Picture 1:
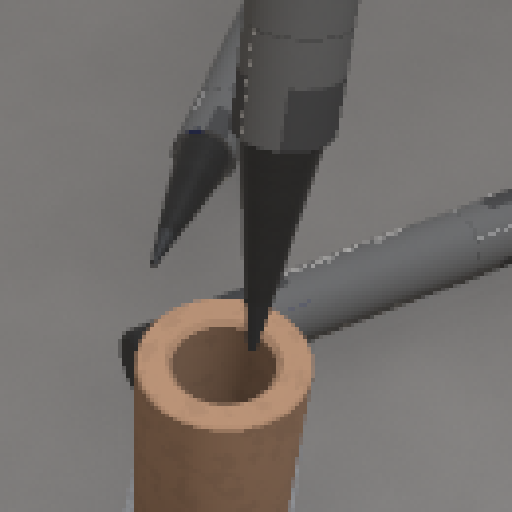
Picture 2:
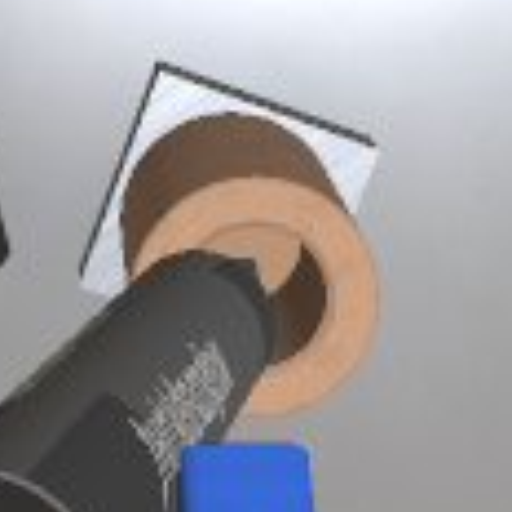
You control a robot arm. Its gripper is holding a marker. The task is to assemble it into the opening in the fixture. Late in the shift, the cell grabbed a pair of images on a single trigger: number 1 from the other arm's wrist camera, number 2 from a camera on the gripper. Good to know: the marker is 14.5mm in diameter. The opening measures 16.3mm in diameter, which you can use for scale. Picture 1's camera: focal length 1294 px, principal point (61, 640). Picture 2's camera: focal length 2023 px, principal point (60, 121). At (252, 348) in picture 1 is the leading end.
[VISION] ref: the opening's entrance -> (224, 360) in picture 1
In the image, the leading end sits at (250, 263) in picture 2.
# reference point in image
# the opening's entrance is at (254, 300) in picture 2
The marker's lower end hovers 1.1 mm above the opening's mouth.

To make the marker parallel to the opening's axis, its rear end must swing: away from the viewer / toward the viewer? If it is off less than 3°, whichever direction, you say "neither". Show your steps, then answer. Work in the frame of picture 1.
If it were straight, the marker would be seen about 44° from end-on
It's seen about 58° from end-on
Its rear end leans 58 - 44 = 14° away from the viewer, so its leading end points toward the viewer
=> Toward
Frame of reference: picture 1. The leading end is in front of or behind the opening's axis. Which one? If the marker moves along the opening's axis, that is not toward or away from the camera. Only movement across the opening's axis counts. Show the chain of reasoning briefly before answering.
Picture 1: leading end at (252, 348), opening at (224, 360)
Picture 2: leading end at (250, 263), opening at (254, 300)
Let g be the gap along the axis, d the offset away from picture 1's camera, and s the offset to the right in picture 1
s ≈ 4.1 mm
In picture 1 it looks 2.2 mm out along the axis: 0.69 g + 0.73 d - 0.01 s = 2.2
In picture 2 it looks -3.9 mm out along the axis: 0.3 g - 0.56 d - 0.77 s = -3.9
Solving: g = 1.2 mm, d = 2.0 mm
=> Behind
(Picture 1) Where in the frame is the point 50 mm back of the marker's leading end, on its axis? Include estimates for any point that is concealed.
(300, 9)
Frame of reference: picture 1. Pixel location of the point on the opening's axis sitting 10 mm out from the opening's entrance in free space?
(228, 313)
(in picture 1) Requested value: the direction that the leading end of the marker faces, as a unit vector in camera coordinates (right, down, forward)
[-0.02, 0.71, 0.71]
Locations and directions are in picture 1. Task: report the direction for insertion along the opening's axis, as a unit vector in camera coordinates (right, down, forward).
[0.04, 0.52, 0.86]
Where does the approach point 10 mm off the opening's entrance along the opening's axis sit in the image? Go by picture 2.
(263, 328)
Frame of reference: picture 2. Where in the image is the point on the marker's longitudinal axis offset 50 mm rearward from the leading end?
(168, 363)
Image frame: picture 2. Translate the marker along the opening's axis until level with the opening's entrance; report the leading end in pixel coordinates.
(249, 261)
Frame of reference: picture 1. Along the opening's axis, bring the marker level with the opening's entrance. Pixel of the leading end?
(251, 353)
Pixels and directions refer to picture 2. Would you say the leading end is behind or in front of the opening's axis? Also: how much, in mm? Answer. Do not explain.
In front, 4.5 mm
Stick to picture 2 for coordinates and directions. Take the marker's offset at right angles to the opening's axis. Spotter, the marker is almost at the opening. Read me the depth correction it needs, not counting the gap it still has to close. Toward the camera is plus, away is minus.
-4.5 mm
